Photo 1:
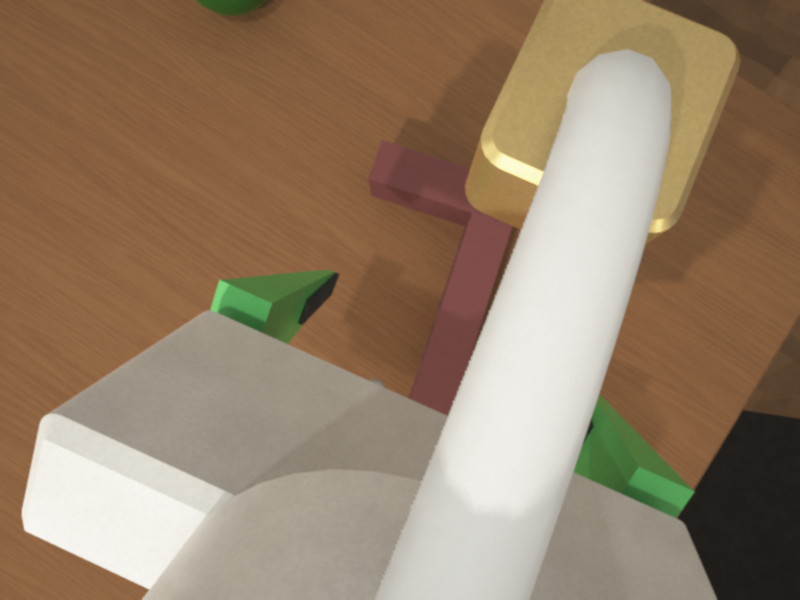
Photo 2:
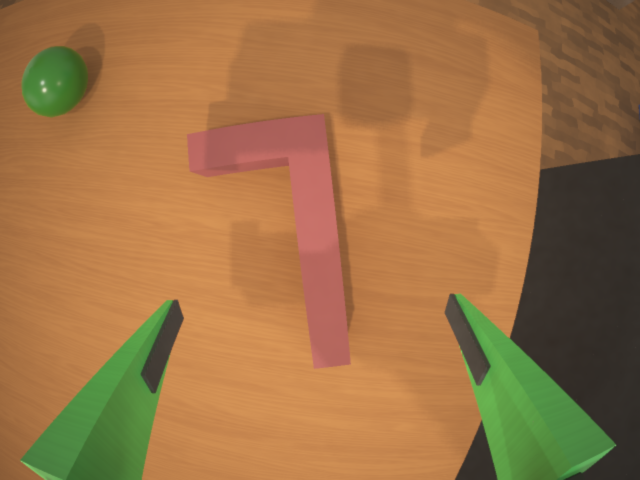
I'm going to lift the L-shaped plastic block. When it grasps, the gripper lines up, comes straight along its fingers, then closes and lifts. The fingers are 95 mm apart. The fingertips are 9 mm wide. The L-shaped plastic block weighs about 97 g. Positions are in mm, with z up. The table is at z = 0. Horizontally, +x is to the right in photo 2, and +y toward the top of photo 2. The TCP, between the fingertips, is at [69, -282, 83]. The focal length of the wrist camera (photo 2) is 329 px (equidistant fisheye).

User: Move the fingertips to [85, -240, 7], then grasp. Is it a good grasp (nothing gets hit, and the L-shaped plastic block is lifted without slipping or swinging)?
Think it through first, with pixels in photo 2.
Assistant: Open fingertips: [256, 198] and [422, 196]
Their height above the table: 7 mm
Way in: clear.
The fingers overlap it by 27 mm from their tips.
Width at the pads: 20 mm
Once gripped, the pads press on it head-on.
Weight: about 97 g
Center of mass: [296, 216]
The pads can hold that.
Answer: Yes

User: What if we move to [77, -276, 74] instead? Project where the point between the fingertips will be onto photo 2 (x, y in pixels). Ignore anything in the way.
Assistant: [335, 286]

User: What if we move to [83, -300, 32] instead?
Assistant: [341, 315]

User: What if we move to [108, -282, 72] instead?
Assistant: [414, 298]

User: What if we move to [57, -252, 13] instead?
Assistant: [290, 217]

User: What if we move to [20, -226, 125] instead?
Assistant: [105, 119]

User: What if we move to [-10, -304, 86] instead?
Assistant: [115, 357]

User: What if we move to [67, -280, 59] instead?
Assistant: [308, 288]
